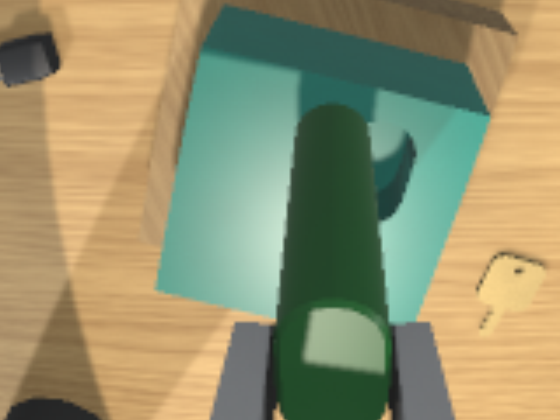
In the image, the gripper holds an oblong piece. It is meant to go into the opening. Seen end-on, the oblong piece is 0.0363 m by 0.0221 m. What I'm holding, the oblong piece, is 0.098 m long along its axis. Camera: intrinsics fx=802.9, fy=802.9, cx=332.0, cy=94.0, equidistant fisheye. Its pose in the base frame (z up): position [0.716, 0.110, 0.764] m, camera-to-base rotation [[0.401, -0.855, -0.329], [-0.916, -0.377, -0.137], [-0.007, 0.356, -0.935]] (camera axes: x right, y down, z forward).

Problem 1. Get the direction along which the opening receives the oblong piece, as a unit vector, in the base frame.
[0.00, 0.00, -1.00]
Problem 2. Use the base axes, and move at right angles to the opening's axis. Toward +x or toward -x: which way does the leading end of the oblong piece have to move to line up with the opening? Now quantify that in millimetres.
4.3 mm -x
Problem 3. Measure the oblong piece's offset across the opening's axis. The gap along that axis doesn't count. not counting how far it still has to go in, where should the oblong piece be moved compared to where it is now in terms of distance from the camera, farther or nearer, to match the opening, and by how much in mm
farther, 10.9 mm
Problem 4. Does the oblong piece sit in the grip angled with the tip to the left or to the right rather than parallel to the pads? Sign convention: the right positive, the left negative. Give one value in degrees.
0
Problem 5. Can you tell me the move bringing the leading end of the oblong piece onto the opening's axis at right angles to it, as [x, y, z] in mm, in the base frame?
[-4.3, -16.0, 0.0]
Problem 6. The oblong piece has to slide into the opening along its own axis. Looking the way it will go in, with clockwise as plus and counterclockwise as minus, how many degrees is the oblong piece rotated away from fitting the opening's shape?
-14°
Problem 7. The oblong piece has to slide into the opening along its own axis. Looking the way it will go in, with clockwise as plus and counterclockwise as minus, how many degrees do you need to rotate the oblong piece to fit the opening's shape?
+14°
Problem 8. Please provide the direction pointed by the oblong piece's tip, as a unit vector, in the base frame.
[0.00, 0.01, -1.00]
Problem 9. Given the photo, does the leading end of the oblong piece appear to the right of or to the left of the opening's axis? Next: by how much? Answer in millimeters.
12.4 mm left
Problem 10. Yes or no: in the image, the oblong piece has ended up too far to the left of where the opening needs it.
Yes
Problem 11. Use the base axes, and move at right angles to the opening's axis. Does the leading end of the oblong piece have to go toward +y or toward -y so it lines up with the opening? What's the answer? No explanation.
-y
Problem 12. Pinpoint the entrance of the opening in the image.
[373, 174]
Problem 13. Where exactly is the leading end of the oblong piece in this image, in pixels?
[332, 158]
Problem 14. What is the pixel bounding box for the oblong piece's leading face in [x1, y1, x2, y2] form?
[298, 106, 366, 207]
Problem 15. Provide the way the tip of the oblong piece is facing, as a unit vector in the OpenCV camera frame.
[0.00, -0.36, 0.93]
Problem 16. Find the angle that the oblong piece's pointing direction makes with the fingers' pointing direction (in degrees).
0
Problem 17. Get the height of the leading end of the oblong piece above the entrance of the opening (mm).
10.1
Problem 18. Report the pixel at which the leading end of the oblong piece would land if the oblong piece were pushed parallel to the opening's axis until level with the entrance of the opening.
[332, 144]
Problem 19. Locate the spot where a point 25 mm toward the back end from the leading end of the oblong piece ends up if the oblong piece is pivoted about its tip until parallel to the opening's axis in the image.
[331, 198]
